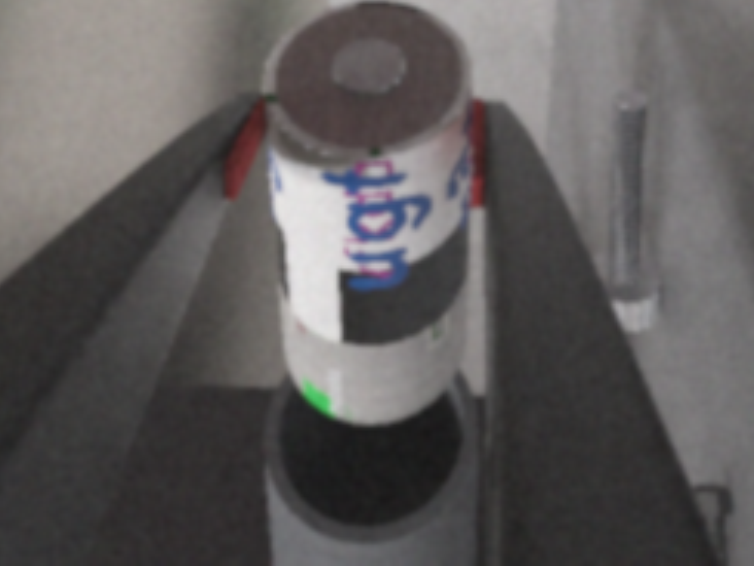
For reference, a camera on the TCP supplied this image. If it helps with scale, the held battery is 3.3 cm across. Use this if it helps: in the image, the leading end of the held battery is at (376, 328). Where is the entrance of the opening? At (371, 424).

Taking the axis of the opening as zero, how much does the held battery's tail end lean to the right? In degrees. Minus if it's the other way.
0
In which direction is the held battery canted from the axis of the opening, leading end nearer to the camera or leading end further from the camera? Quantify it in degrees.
3 degrees further
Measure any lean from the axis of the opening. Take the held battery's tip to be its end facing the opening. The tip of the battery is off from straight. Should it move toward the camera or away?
toward
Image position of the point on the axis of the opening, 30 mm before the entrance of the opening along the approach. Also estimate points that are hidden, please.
(368, 310)
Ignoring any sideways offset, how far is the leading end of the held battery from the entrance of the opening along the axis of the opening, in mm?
25.2 mm
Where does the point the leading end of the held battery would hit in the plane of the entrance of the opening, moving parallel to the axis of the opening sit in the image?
(378, 423)
